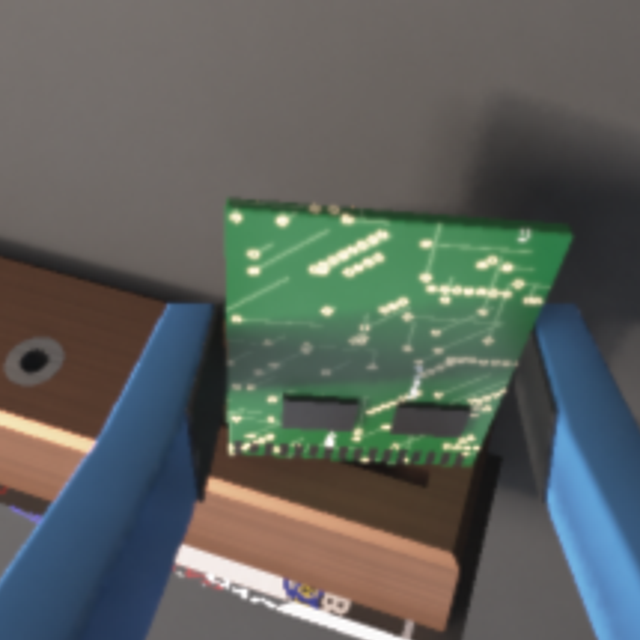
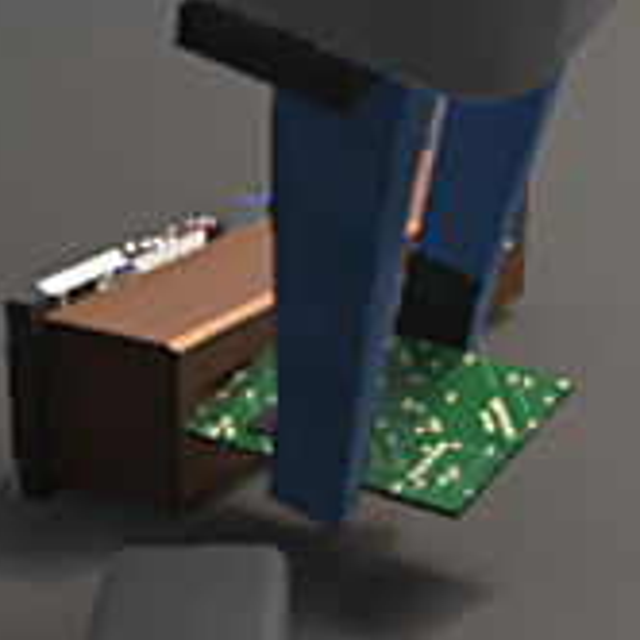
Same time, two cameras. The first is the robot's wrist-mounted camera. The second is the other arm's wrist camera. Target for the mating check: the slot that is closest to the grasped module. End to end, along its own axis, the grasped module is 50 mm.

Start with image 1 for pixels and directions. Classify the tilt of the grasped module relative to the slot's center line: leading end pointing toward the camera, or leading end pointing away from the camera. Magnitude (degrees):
away, 2 degrees
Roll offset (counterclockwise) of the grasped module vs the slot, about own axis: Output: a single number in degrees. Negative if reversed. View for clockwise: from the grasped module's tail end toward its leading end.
17
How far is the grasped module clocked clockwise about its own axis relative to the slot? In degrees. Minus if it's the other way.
-17
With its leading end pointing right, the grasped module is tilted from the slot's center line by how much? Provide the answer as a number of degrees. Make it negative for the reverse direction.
-5
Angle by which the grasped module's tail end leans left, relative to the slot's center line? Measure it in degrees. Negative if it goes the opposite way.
-5
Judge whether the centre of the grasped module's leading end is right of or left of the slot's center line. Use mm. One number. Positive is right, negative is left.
5.6
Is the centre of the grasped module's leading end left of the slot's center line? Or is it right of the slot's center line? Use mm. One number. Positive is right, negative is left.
5.6
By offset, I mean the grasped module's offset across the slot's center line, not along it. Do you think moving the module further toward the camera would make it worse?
Yes
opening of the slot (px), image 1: [310, 443]
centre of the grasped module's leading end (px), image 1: [351, 455]
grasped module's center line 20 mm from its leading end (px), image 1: [367, 379]
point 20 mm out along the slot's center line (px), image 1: [306, 364]
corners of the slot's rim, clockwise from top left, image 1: [202, 401], [431, 469], [426, 488], [194, 418]
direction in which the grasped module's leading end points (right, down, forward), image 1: [-0.11, 0.67, 0.74]
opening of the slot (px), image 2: [259, 362]
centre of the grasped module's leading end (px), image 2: [247, 371]
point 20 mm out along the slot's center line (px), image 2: [368, 386]
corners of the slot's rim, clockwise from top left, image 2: [199, 386], [315, 324], [315, 340], [199, 404]
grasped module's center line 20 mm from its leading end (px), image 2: [350, 400]
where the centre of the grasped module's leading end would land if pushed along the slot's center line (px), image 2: [238, 369]
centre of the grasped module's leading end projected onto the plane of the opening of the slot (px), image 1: [351, 461]
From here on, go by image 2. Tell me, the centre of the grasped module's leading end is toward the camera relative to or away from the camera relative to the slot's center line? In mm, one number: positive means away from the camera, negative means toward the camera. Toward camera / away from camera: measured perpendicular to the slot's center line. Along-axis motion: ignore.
-6.1
